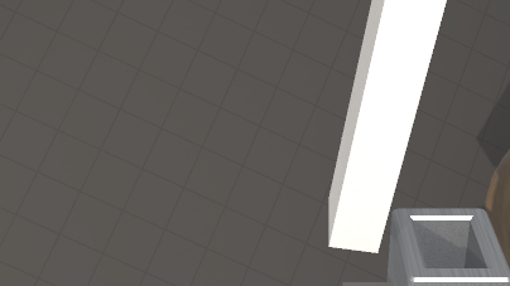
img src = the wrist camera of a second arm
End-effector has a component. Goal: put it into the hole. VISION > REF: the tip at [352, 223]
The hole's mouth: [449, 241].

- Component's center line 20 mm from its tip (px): [382, 103]
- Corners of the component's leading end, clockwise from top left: [329, 196], [375, 202], [377, 253], [328, 246]
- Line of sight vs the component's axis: 46.9 deg
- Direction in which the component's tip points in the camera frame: [-0.11, 0.80, 0.59]
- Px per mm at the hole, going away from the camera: 4.4
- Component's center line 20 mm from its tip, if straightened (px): [360, 86]
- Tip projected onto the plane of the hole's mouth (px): [352, 232]
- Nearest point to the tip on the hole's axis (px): [450, 232]

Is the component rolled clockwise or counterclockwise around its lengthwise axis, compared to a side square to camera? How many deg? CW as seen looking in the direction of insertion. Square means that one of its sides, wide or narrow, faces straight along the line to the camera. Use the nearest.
10.4 deg counterclockwise

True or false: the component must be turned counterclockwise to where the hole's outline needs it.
True

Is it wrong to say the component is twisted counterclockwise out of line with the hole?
Yes

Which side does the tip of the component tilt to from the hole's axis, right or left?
Left

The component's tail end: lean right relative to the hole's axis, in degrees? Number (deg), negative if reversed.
8.3

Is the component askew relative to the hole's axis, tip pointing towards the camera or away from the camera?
Away

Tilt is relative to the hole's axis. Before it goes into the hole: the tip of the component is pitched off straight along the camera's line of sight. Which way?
Away from the lens

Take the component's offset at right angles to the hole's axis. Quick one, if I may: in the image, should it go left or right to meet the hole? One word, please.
right

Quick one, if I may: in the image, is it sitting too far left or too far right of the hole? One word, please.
left
